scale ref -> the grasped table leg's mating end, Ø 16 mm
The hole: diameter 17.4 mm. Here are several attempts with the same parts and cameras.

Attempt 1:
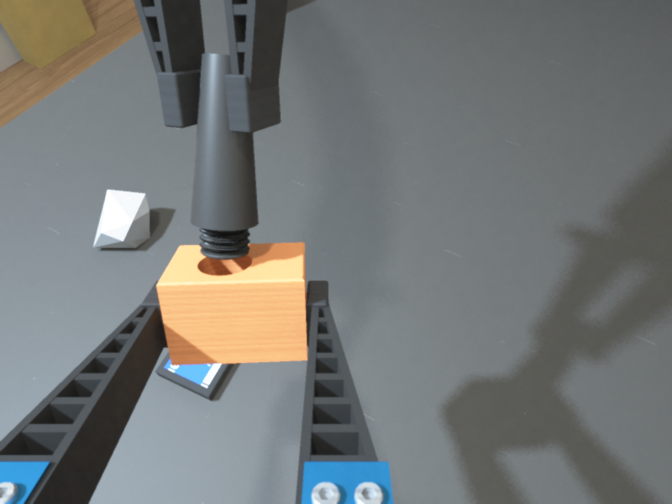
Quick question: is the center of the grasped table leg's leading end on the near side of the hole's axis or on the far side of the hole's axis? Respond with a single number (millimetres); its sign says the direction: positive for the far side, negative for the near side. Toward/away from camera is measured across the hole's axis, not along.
0.5

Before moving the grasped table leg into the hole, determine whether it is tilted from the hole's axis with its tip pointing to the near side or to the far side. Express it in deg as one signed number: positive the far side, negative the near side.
-6.2

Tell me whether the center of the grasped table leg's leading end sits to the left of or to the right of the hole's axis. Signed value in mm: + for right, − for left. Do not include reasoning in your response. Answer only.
0.4
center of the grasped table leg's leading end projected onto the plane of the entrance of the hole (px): [226, 262]

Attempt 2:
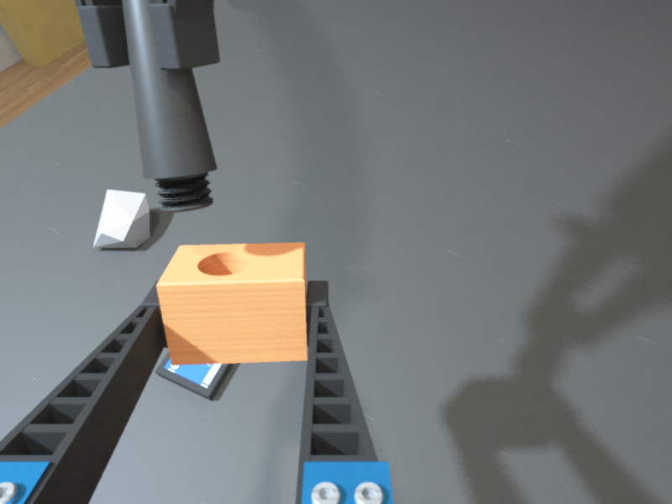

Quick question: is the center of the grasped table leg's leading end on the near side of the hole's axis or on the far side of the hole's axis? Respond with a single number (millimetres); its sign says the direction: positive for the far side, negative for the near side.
-0.4

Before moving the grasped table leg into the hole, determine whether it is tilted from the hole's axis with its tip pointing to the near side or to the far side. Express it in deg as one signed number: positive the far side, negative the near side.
-9.7

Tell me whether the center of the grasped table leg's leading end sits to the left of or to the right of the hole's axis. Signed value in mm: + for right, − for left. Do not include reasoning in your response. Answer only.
-9.0
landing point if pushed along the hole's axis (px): [196, 267]

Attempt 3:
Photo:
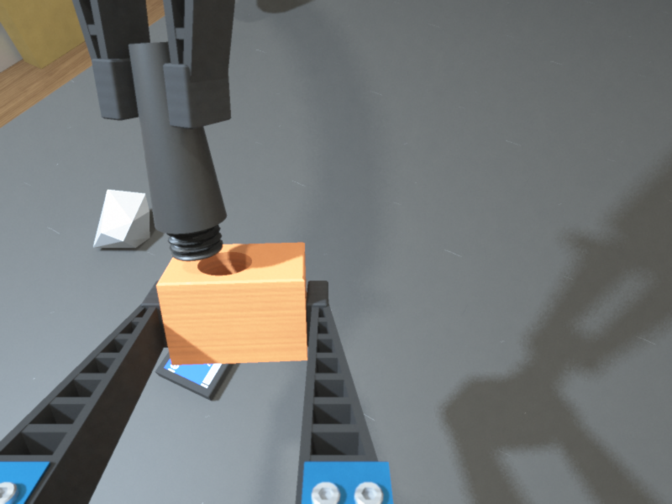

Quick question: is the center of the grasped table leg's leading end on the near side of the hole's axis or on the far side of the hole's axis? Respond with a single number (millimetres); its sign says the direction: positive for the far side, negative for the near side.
-3.1

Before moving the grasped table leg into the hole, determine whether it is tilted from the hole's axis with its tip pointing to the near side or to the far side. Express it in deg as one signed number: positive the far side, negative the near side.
-1.1

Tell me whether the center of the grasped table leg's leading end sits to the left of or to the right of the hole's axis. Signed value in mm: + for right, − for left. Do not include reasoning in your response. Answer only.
-7.7
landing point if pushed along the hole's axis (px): [200, 270]

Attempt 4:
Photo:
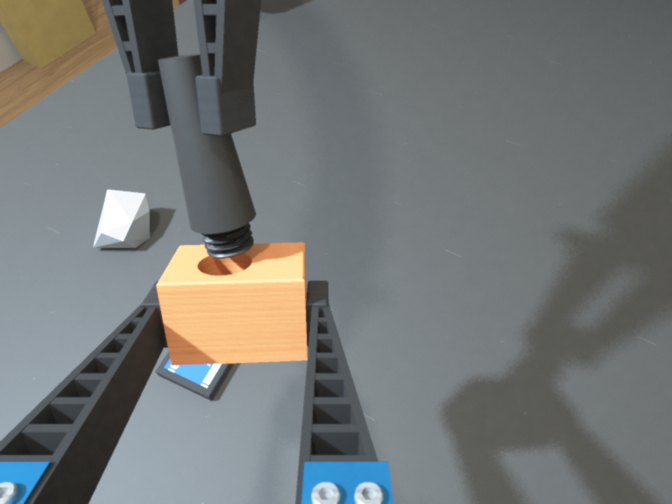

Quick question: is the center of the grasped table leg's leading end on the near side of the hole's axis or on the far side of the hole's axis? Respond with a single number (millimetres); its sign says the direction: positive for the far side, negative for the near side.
3.4

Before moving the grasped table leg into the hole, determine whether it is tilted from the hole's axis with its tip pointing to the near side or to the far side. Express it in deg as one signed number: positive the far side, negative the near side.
0.1

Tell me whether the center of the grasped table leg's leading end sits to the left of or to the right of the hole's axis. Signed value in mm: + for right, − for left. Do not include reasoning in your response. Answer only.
2.3
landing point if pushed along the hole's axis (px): [231, 258]

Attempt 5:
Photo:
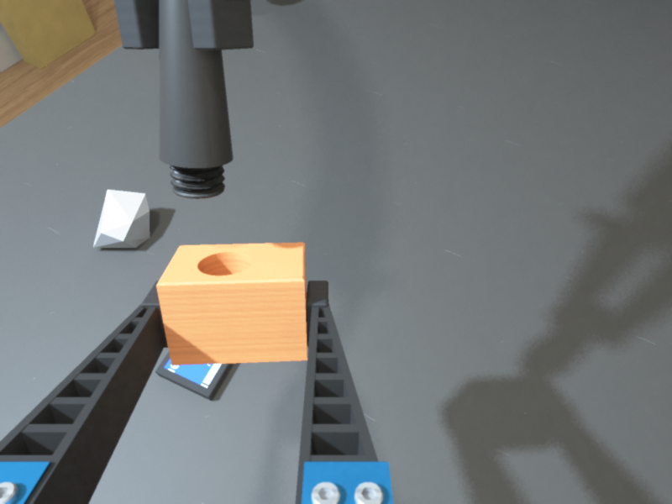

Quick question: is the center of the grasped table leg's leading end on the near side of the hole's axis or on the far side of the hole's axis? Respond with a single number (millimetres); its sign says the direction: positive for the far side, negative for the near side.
2.8

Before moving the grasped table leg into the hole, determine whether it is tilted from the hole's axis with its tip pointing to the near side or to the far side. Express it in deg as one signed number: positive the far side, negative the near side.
2.8

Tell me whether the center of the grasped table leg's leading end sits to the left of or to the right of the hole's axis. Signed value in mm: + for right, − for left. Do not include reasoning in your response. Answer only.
-5.2
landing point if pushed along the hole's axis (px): [208, 261]

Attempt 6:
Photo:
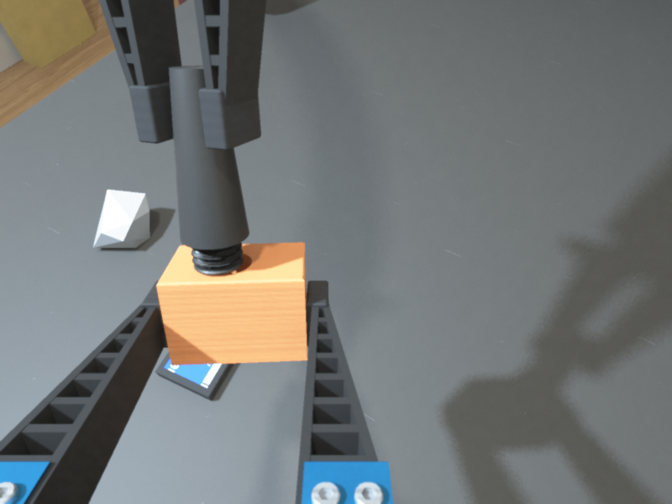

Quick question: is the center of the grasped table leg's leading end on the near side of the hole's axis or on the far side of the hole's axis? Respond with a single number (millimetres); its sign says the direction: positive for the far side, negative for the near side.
-2.0

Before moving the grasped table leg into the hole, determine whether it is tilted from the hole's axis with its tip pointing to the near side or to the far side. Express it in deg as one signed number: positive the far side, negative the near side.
0.2

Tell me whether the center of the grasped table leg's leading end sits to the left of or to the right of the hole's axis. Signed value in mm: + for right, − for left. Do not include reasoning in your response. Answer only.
-2.0
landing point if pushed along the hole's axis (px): [219, 266]

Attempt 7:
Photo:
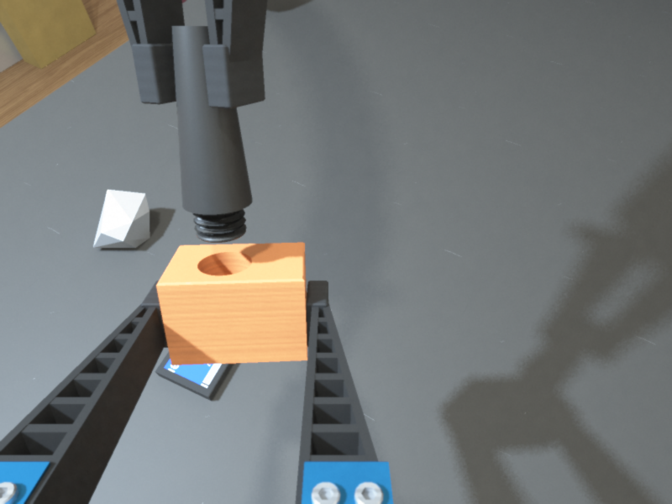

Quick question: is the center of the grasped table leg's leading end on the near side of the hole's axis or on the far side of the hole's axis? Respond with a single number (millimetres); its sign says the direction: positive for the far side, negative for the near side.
0.0

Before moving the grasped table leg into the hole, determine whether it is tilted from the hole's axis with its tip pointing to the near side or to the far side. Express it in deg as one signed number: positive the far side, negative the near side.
0.0

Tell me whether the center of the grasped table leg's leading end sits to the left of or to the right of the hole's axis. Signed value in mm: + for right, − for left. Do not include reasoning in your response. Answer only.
0.0
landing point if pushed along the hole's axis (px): [225, 263]

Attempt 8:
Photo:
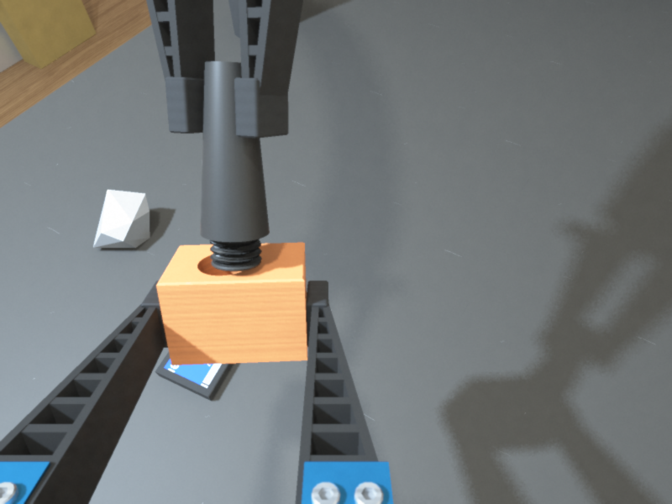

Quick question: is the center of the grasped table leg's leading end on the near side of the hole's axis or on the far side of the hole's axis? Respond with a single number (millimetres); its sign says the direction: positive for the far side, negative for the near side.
-4.8

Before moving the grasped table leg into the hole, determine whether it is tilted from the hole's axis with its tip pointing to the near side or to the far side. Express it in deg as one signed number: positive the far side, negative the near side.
-6.7

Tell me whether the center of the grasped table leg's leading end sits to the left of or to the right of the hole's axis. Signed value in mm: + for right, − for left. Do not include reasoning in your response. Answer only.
3.6
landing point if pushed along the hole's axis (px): [237, 268]
